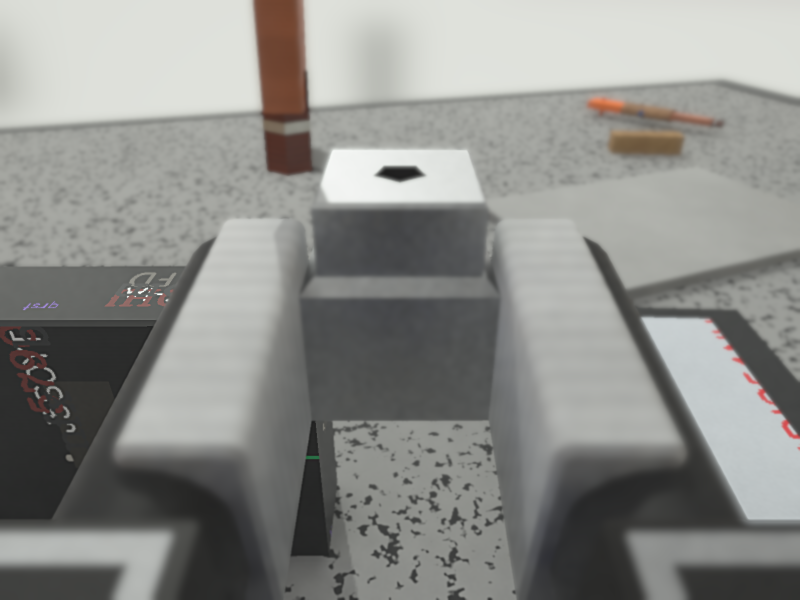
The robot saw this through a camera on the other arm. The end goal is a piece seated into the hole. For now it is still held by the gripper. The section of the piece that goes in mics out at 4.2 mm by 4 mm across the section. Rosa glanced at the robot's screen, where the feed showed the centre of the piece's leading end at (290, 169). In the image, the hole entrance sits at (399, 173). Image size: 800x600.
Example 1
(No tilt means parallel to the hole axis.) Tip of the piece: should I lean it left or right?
Right.

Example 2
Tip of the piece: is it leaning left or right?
Left.

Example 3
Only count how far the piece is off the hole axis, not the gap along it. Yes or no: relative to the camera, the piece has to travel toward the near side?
Yes

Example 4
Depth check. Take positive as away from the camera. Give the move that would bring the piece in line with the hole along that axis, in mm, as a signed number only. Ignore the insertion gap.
-1.1

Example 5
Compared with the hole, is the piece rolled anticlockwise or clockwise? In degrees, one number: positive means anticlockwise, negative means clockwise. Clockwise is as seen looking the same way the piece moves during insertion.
4

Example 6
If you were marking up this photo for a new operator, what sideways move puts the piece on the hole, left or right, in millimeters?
Right, 10.2 mm

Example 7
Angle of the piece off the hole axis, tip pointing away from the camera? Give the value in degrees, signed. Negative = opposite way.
-2

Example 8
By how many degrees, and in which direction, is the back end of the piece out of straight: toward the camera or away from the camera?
2°, away from the camera
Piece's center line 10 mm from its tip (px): (283, 54)
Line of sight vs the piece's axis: 73 deg
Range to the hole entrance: 5.6 cm
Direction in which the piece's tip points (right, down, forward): [-0.03, 0.87, 0.49]

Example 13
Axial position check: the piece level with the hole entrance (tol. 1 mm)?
Yes
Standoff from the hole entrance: 0.3 mm
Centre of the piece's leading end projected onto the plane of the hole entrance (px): (290, 172)
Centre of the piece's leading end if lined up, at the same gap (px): (399, 170)
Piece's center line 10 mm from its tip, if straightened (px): (278, 55)
